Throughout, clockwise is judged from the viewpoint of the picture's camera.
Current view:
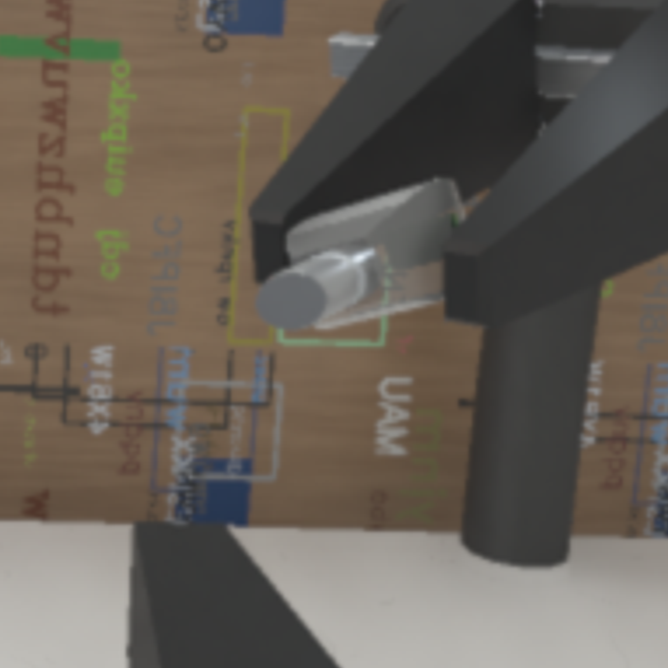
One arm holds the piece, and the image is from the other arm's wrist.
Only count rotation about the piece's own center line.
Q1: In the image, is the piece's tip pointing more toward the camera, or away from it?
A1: toward
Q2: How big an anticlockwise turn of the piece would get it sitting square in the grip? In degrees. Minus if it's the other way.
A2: -23
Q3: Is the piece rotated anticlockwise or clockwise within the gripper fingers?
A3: anticlockwise
